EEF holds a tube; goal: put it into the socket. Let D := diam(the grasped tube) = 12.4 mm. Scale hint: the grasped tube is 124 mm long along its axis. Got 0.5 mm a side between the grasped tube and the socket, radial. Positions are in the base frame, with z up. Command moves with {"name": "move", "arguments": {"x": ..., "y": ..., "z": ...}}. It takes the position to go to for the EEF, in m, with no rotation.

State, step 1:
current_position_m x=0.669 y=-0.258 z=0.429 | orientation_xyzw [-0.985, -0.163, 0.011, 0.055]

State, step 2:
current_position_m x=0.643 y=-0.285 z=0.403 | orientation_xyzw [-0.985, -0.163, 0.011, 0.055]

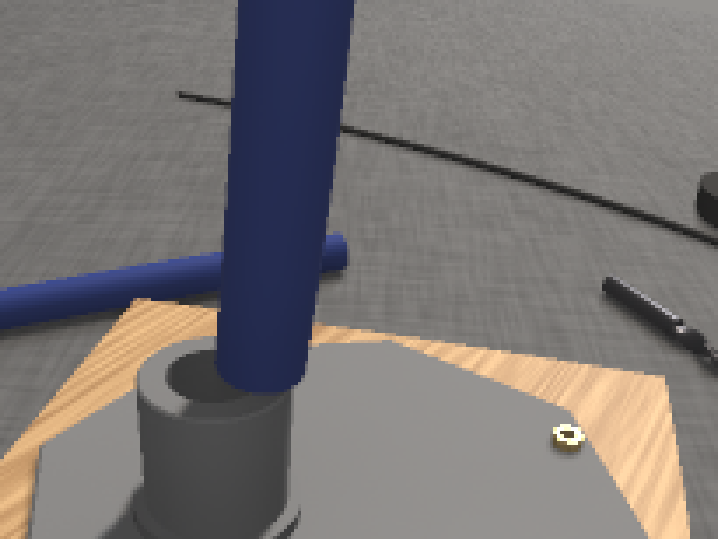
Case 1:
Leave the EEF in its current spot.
{"name": "move", "arguments": {"x": 0.643, "y": -0.285, "z": 0.403}}
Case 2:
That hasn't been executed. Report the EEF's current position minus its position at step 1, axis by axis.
x=-0.026 y=-0.027 z=-0.026
